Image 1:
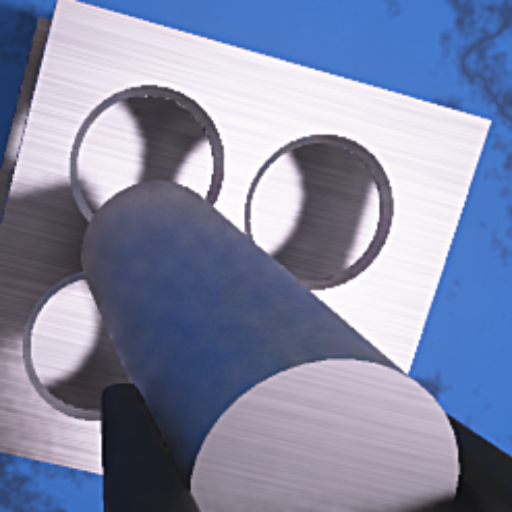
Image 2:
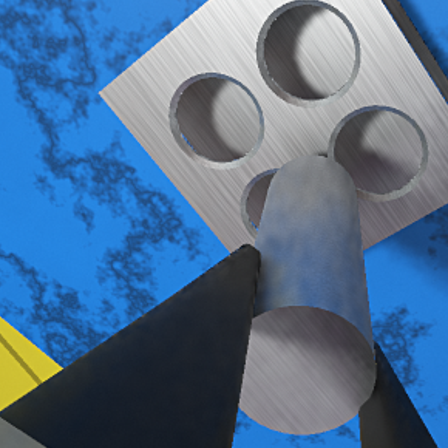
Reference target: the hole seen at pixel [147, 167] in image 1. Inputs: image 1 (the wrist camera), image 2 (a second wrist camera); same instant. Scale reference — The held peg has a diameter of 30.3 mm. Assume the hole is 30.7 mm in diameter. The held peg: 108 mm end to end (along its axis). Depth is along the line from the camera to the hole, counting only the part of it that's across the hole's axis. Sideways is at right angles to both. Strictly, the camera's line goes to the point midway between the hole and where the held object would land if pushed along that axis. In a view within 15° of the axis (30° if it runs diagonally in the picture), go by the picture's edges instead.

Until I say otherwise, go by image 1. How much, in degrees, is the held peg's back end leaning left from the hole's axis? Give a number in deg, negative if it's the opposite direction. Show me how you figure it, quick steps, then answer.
Tip at (153, 253)
50 mm back along its center line: (207, 327)
If it were straight, that would be at (226, 278)
The difference has a component of 16.2 px left
At about 6.0 px/mm, that's 16.2 / 6.0 = 2.7 mm
Its back end leans asin(2.7 / 50) = 3° that way, so its tip points right
So: 3

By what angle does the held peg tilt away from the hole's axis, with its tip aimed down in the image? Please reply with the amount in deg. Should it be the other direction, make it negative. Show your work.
Tip at (153, 253)
50 mm back along its center line: (207, 327)
If it were straight, that would be at (226, 278)
The difference has a component of 49.3 px down in the image
At about 6.12 px/mm, that's 49.3 / 6.12 = 8.1 mm
Its back end leans asin(8.1 / 50) = 9° that way, so its tip points up in the image
So: -9

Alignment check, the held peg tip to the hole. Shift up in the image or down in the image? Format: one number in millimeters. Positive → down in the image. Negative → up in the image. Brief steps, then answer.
Tip at (153, 253), hole at (147, 167)
Gap along the axis ≈ 14.2 mm
Pushed straight in, it lands at (138, 248)
Its miss has a component of 80.7 px down in the image
Scale that way ≈ 4.61 px/mm
Offset = 80.7 / 4.61 = 17.5 mm
So: -17.5
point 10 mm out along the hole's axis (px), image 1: (158, 167)
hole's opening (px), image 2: (285, 212)
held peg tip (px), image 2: (312, 198)
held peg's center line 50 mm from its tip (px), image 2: (308, 257)
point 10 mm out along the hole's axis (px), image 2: (280, 224)
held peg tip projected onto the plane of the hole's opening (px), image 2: (318, 182)

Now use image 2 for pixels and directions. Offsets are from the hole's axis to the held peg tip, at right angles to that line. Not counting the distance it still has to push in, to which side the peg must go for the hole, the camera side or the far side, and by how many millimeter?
To the far side, 16.3 mm.

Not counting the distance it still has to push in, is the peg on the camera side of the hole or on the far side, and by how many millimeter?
On the camera side, 16.3 mm.
